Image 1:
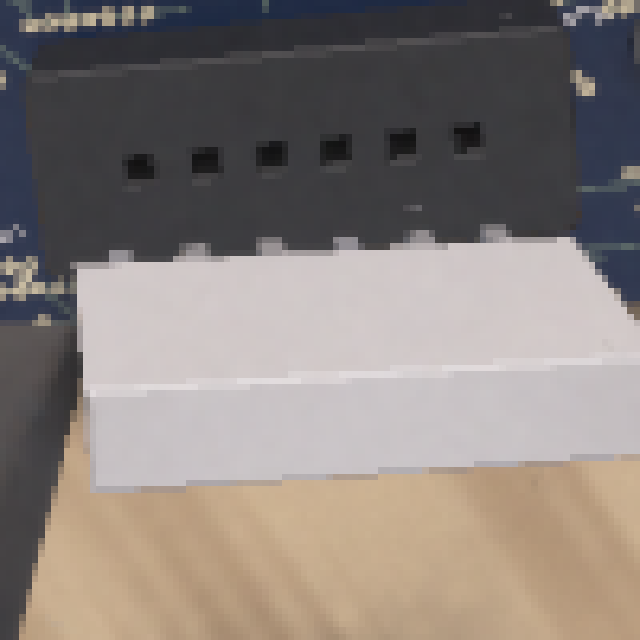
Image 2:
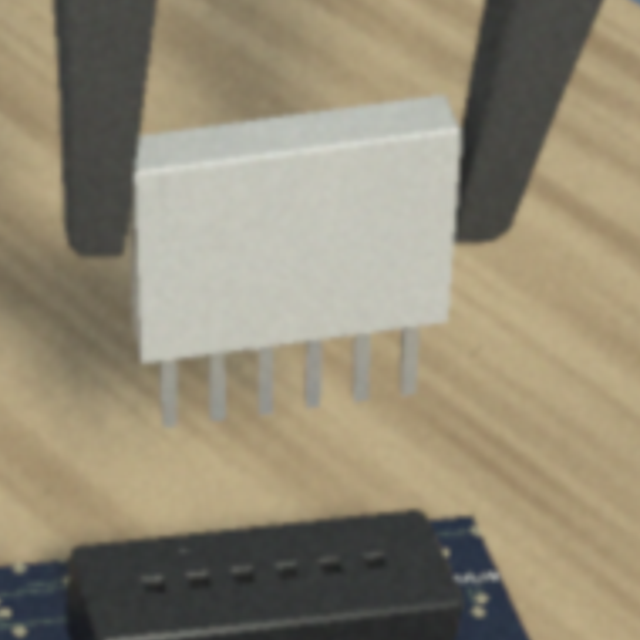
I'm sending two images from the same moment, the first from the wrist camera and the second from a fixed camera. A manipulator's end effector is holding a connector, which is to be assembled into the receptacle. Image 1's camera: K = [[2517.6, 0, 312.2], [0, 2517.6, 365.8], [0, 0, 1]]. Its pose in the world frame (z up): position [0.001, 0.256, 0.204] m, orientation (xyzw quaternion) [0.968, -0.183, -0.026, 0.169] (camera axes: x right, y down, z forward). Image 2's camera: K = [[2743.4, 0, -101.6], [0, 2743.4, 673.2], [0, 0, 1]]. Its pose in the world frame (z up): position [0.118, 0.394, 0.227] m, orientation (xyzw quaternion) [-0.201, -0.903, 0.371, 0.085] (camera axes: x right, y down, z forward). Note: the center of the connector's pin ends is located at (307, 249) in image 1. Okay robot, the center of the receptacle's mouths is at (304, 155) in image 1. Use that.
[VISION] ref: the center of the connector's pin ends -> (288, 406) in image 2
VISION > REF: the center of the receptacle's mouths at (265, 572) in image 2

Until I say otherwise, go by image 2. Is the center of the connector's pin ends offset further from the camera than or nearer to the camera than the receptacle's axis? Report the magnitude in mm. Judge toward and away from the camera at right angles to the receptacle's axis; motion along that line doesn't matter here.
0 mm
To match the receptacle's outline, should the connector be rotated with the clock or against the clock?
against
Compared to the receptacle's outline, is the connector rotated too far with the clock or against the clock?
with
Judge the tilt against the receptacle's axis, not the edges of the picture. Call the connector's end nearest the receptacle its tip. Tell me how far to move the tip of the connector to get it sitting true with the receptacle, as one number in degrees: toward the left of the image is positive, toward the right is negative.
5°
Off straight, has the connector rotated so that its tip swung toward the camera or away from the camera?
Away from the camera
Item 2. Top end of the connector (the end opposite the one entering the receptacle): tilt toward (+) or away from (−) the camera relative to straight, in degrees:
3°
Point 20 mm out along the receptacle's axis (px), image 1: (306, 230)
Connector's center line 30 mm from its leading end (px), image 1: (365, 394)
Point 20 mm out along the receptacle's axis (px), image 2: (284, 436)
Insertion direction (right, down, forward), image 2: [0.00, 0.70, 0.71]
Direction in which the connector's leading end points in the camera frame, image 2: [0.09, 0.68, 0.73]
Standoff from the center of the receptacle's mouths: 24 mm
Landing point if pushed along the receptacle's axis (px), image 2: (265, 572)
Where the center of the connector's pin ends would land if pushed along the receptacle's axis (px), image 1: (304, 157)
